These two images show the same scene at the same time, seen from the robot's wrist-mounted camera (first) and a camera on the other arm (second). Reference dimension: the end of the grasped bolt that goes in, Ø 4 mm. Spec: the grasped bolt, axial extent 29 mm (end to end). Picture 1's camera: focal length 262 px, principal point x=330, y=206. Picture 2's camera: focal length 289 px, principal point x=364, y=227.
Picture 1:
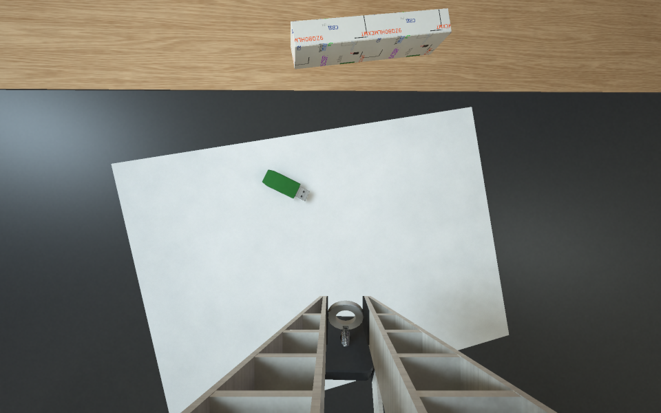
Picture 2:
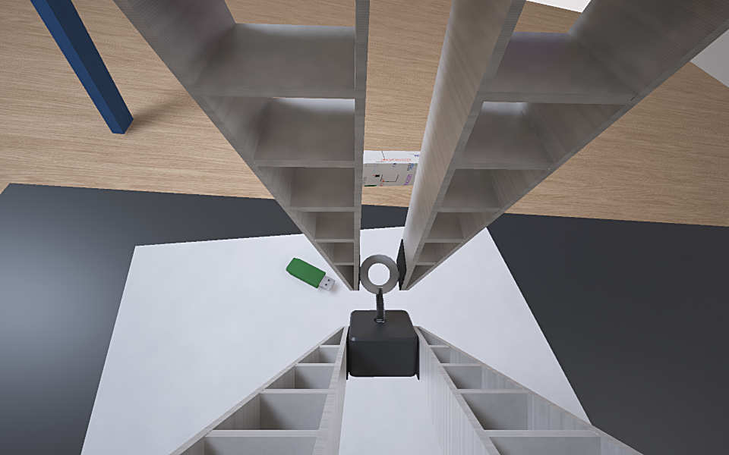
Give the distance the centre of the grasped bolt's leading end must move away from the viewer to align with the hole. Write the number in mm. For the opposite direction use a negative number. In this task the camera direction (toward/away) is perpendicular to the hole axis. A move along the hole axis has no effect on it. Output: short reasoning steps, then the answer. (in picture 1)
Picture 1: tip at x=345, y=343, hole at x=345, y=337
Picture 2: tip at x=380, y=321, hole at x=380, y=319
Let g be the gap along the axis, d the offset away from picture 1's camera, and s the offset to the right in picture 1
s ≈ 0.4 mm
In picture 1 it looks -2.9 mm out along the axis: 0.33 g + 0.94 d = -2.9
In picture 2 it looks -0.7 mm out along the axis: 0.9 g + 0.43 d - 0.02 s = -0.7
Solving: g = 0.8 mm, d = -3.4 mm
Answer: 3.4
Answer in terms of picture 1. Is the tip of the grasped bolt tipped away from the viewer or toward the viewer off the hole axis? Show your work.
If it were straight, the grasped bolt would be seen about 18° from end-on
It's seen about 36° from end-on
Its tail end leans 36 - 18 = 18° away from the viewer, so its tip points toward the viewer
Answer: Toward
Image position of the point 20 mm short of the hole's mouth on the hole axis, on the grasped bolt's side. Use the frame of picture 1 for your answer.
x=346, y=321
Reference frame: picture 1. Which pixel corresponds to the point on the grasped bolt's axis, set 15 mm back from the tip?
x=345, y=323
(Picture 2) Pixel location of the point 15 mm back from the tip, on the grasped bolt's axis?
x=379, y=286
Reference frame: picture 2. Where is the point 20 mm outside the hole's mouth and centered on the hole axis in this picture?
x=380, y=276
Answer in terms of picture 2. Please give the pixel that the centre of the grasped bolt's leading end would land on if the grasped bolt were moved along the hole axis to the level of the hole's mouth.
x=380, y=323
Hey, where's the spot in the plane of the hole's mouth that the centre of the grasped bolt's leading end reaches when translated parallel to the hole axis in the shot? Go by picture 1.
x=345, y=343
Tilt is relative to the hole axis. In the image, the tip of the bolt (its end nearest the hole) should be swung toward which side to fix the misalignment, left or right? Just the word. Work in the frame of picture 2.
left
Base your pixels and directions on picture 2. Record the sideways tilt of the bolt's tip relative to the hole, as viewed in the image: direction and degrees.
Right, 3°
